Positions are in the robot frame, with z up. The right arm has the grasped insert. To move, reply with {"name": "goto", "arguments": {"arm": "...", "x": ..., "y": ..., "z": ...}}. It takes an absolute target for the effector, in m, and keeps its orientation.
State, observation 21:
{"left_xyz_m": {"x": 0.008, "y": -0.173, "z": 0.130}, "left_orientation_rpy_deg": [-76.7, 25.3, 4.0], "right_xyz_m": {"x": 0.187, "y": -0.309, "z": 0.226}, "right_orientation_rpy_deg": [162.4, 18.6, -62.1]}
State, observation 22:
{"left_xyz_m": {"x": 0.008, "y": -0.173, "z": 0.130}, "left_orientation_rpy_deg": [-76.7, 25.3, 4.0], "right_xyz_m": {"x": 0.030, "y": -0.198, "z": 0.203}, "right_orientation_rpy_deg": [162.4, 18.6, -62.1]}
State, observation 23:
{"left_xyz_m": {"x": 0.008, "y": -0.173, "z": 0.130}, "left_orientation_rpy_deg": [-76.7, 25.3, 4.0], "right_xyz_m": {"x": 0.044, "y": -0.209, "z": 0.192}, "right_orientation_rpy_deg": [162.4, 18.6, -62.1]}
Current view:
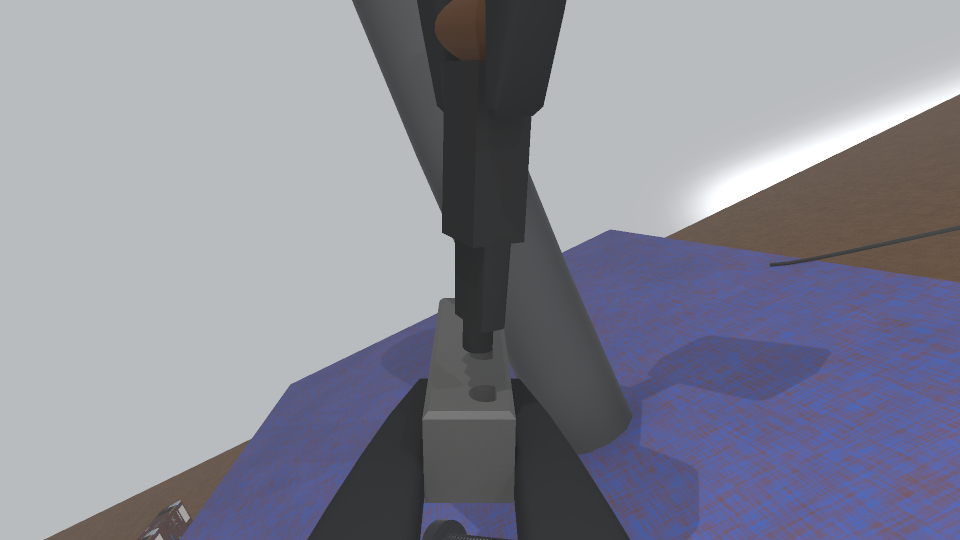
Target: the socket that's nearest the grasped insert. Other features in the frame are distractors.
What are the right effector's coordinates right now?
{"x": 0.044, "y": -0.209, "z": 0.192}
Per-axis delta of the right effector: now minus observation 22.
{"x": 0.014, "y": -0.011, "z": -0.011}
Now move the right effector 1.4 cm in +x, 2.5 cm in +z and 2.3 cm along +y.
{"name": "goto", "arguments": {"arm": "right", "x": 0.058, "y": -0.186, "z": 0.217}}
